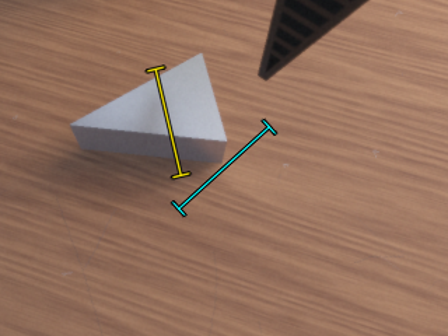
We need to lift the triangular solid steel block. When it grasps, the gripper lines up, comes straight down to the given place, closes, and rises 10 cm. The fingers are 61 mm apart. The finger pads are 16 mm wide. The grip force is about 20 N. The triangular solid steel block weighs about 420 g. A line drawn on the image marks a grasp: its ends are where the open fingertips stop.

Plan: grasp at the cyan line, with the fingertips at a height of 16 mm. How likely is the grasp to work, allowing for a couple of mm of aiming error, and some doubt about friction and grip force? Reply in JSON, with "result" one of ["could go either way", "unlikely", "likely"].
{"result": "unlikely"}
